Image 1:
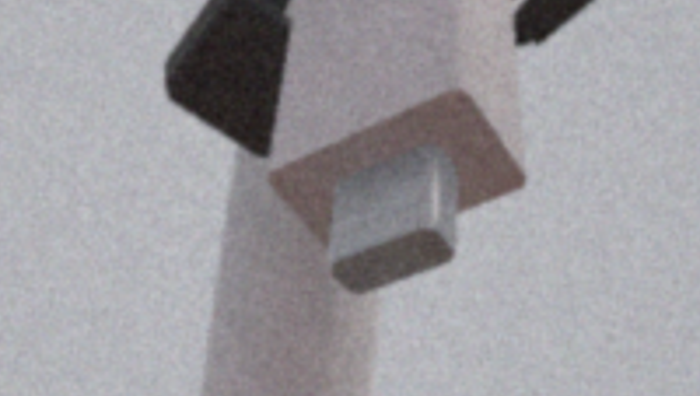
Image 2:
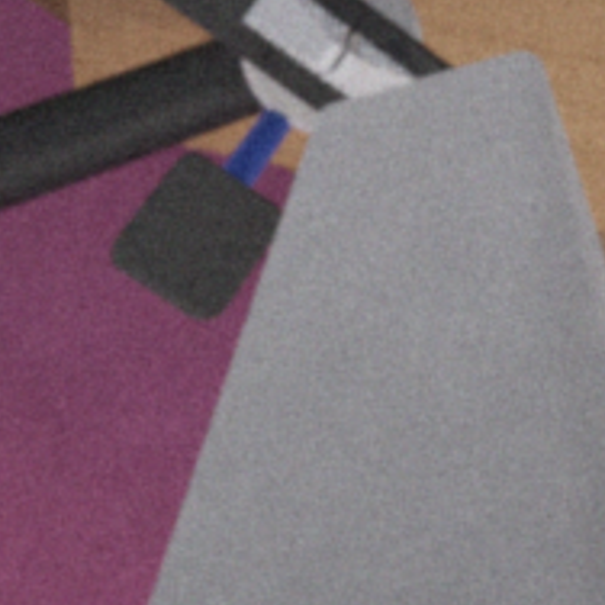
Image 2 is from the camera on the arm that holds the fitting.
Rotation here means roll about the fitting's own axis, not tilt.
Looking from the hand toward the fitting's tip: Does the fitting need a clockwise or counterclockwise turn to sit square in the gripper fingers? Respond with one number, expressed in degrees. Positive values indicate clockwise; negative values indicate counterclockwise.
18
